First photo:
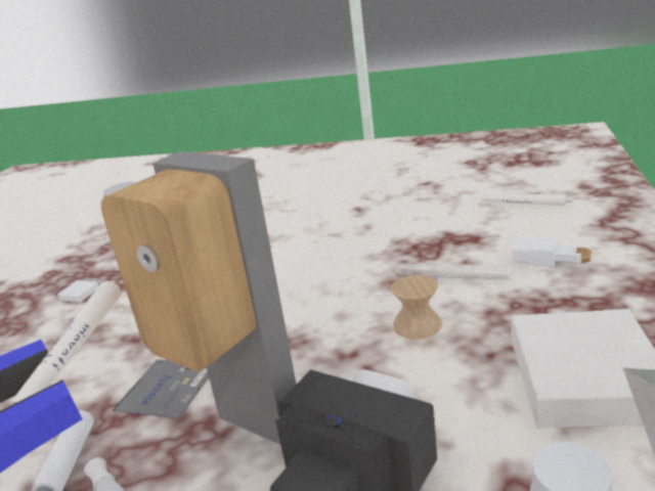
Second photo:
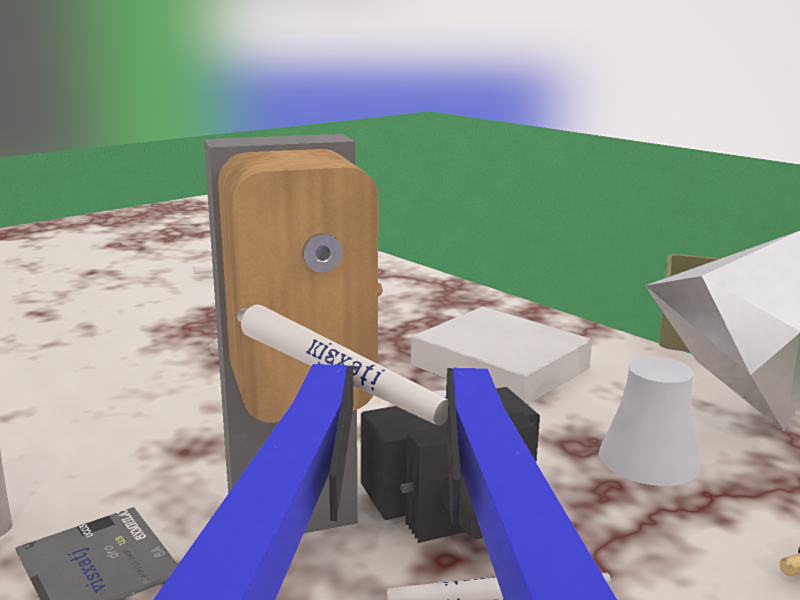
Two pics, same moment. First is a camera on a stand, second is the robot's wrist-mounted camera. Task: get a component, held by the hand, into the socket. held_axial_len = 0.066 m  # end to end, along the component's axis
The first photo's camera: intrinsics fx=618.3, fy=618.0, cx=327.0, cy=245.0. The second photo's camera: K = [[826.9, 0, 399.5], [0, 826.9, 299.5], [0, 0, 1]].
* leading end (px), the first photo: [115, 283]
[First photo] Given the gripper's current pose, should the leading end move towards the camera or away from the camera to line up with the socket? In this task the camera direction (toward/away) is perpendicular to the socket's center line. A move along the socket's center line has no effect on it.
towards
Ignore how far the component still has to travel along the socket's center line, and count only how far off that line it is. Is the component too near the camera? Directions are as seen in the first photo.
No
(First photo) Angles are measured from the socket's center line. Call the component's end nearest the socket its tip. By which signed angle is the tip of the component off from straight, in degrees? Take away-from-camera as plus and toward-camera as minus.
+24.3°
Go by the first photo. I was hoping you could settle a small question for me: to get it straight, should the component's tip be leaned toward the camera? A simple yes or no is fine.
Yes
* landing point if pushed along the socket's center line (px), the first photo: [119, 281]
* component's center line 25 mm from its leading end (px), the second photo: [308, 346]
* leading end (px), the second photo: [242, 314]
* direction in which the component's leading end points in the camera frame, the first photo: [0.12, -0.48, 0.87]
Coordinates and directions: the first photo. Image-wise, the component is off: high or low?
Low
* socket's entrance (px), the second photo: [323, 253]
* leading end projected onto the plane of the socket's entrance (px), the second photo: [241, 312]
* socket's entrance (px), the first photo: [146, 258]
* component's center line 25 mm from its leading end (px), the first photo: [85, 323]
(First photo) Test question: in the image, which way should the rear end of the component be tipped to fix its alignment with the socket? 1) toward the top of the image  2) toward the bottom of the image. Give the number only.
1
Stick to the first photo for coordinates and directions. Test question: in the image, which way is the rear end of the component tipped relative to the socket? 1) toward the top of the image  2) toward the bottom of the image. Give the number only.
2
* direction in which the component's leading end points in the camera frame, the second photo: [-0.73, -0.29, 0.63]
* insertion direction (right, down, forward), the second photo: [-0.32, -0.33, 0.89]
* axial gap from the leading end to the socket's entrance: 1.8 mm
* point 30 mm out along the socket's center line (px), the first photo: [72, 300]
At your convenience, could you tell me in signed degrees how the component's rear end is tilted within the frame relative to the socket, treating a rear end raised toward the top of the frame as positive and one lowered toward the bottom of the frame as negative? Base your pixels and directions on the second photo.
-3.0°
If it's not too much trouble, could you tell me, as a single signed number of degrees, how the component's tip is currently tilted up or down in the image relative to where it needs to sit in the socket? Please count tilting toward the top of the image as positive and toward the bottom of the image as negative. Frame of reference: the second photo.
+3.0°
